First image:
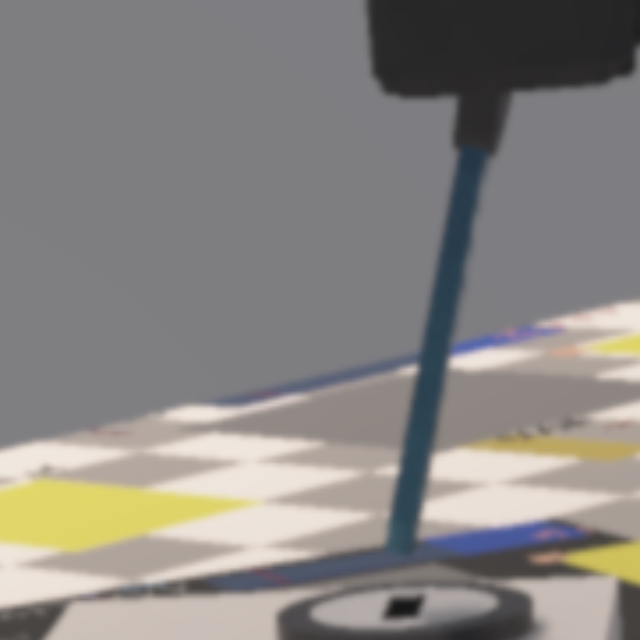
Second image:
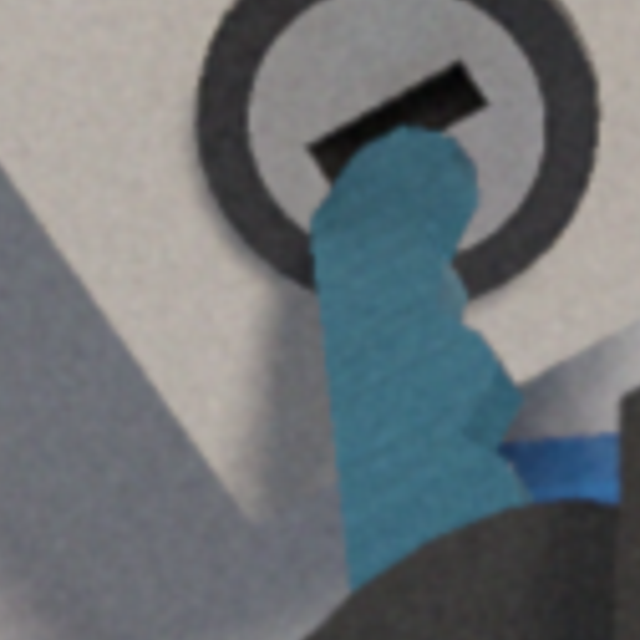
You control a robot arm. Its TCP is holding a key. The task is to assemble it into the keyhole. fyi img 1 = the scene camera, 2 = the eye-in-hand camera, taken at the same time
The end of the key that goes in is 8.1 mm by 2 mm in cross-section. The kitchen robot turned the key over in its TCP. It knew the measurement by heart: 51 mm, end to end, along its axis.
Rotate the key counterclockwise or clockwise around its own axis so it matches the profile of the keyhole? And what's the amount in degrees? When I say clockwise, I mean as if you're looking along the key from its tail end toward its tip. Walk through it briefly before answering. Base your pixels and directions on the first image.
Across its tip, its midline runs from [385, 548] to [412, 553]
Matched to the keyhole, that would run from [385, 548] to [412, 553]
So it's rolled about 0°
Final answer: 0°
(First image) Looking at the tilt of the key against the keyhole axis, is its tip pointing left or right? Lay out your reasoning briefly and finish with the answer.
Tip at [399, 551]
30 mm back along its center line: [474, 158]
If it were straight, that would be at [373, 154]
The difference has a component of 99.9 px right
At about 13.67 px/mm, that's 99.9 / 13.67 = 7.3 mm
Its tail end leans asin(7.3 / 30) = 14° that way, so its tip points left
Final answer: Left
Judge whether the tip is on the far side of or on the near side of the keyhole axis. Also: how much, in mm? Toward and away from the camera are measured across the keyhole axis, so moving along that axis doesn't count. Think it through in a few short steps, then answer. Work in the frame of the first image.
The first image: tip at [399, 551], keyhole at [403, 608]
The second image: tip at [391, 155], keyhole at [396, 125]
Let g be the gap along the axis, d the offset away from the first image's camera, and s the offset to the right in the first image
s ≈ -0.1 mm
In the first image it looks 4.3 mm out along the axis: 0.98 g + 0.2 d = 4.3
In the second image it looks 1.4 mm out along the axis: 0.35 g - 0.69 d + 0.63 s = 1.4
Solving: g = 4.4 mm, d = 0.1 mm
Final answer: Far side, 0.1 mm
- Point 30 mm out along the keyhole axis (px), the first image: [378, 213]
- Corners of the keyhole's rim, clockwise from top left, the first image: [390, 596], [427, 595], [417, 619], [380, 621]
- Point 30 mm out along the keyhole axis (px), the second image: [345, 384]
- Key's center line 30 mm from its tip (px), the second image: [450, 557]
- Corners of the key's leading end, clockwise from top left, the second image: [357, 152], [402, 127], [425, 158], [380, 183]
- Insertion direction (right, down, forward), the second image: [0.02, -0.39, 0.92]
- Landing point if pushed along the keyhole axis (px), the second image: [397, 123]
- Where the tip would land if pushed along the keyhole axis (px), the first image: [403, 607]
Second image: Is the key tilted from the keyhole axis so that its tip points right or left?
Left
